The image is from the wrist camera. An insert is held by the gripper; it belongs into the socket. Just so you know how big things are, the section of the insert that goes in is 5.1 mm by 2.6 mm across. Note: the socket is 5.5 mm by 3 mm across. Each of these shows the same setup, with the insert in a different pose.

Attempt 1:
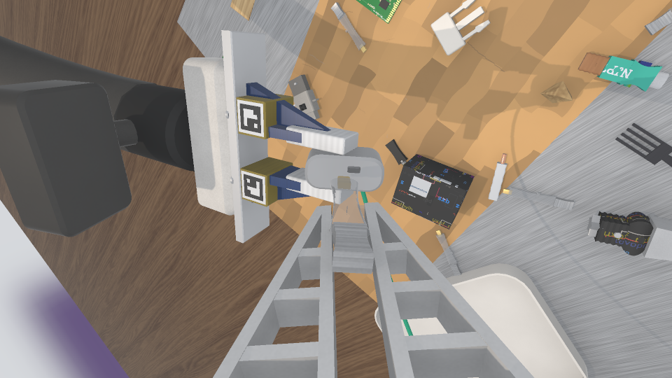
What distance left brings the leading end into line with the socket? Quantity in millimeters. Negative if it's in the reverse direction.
-4.5
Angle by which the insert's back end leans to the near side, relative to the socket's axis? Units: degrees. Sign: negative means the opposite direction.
+5
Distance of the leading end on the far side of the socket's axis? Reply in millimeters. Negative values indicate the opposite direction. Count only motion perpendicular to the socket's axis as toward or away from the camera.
+2.0
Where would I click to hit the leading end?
[343, 179]

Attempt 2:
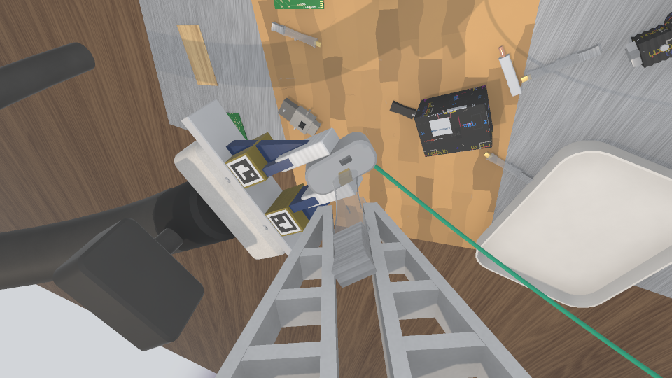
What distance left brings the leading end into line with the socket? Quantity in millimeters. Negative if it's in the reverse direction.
-1.7
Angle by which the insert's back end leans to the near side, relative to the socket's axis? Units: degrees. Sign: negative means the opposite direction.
+1
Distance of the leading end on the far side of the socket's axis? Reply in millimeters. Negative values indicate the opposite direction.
+0.5
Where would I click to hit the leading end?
[344, 172]
